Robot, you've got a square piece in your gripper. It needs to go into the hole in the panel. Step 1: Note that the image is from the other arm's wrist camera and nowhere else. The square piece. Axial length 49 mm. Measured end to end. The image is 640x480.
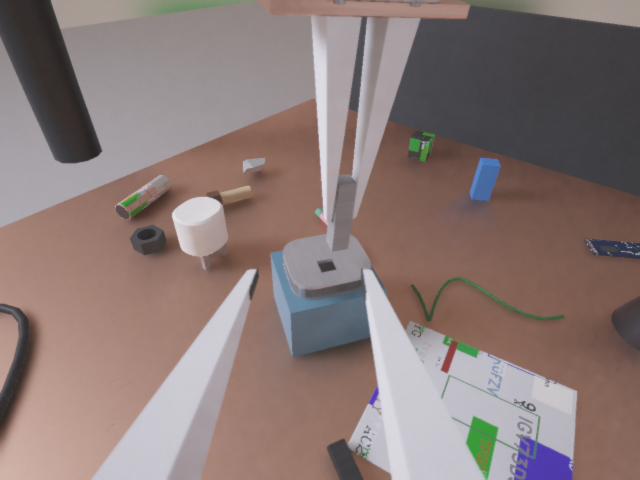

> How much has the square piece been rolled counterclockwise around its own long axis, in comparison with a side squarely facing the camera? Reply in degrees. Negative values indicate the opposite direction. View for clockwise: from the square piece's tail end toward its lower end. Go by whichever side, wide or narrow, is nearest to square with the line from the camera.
25
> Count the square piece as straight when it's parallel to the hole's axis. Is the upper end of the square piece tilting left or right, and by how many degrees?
Right, 3 degrees
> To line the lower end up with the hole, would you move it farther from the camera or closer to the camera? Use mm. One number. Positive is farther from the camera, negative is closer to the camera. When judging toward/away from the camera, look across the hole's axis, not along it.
-1
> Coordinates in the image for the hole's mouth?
(327, 265)
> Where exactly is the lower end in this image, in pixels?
(336, 245)
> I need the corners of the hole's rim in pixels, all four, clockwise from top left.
(316, 261), (332, 258), (338, 269), (321, 272)
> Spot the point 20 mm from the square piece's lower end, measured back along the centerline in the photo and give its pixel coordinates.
(339, 220)
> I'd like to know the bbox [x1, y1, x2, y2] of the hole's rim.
[316, 258, 338, 272]
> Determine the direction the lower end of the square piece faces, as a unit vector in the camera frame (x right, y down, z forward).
[-0.07, 0.77, 0.63]
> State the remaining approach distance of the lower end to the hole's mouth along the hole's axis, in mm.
17 mm
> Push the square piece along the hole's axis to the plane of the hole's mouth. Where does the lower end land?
(335, 264)
